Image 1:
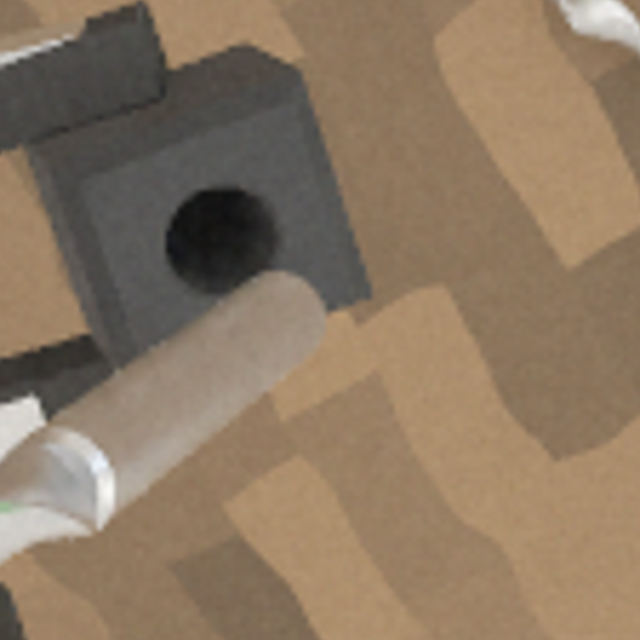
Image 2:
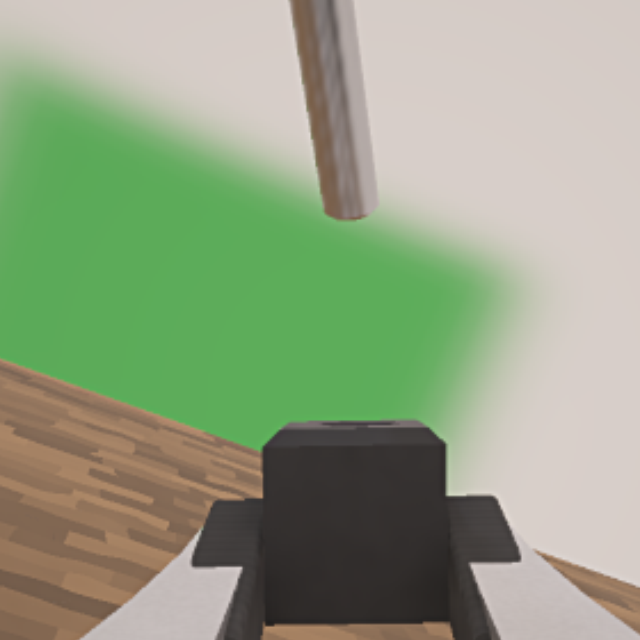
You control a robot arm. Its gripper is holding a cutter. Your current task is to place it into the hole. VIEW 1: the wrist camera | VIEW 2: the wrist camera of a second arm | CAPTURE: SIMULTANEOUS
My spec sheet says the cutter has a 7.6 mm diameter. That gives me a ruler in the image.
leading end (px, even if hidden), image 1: x=282, y=315
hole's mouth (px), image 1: x=222, y=242
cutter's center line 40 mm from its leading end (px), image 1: x=59, y=484
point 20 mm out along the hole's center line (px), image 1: x=274, y=291
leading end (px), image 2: x=352, y=211
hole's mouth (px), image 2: x=359, y=423
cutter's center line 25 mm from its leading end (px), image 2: x=323, y=13
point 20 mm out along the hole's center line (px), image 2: x=357, y=275
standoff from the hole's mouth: 0.028 m
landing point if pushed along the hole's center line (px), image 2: x=355, y=424
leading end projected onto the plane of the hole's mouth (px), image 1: x=206, y=241
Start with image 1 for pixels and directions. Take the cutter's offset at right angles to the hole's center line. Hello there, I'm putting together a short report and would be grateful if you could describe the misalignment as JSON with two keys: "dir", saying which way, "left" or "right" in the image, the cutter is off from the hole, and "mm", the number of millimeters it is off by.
{"dir": "left", "mm": 1}
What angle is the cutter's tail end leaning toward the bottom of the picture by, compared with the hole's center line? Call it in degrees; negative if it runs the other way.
5
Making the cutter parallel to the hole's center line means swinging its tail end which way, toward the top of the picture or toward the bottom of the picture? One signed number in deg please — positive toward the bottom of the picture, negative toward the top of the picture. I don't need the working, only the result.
-5
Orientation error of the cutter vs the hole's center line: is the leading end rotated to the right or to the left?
right
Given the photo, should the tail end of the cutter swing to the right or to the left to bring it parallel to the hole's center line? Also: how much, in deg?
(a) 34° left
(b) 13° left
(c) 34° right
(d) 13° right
c
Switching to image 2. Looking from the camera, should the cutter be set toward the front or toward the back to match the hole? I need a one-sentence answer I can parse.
It should be set toward the back.
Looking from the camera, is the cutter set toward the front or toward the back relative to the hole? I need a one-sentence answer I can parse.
It is set toward the front.
